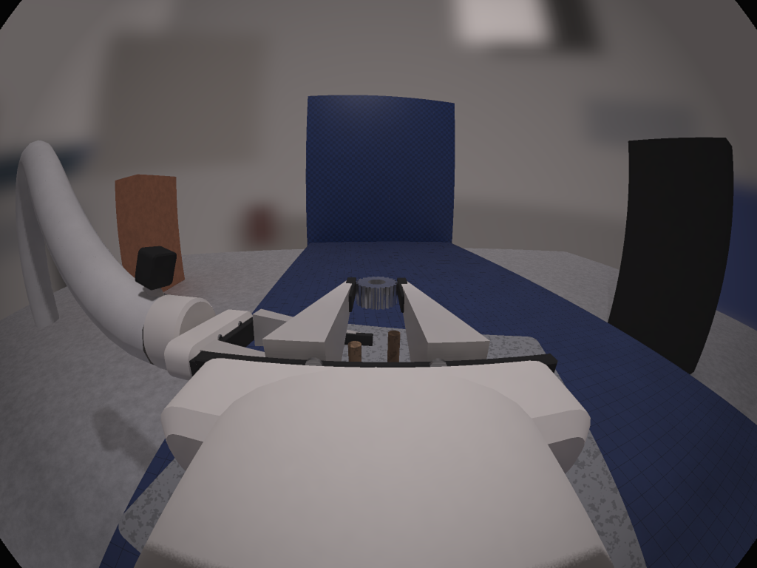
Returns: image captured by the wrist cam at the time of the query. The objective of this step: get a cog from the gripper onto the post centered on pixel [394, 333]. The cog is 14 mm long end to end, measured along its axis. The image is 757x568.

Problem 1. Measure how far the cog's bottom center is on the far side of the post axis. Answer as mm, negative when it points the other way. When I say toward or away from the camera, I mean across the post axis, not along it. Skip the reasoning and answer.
-8.8
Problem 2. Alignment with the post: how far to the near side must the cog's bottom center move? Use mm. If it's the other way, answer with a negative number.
-8.8
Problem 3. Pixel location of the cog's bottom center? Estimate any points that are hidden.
x=376, y=302
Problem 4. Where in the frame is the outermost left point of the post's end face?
x=388, y=332
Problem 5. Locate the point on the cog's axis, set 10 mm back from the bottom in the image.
x=376, y=287
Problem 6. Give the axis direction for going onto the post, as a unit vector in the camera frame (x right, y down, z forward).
[-0.01, 0.96, 0.29]
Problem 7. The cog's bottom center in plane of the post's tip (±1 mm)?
no
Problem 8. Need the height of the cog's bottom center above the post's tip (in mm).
26.3 mm
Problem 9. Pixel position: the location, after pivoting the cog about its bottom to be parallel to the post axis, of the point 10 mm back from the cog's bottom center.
x=376, y=287
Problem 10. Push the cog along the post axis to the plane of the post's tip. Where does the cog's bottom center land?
x=376, y=338
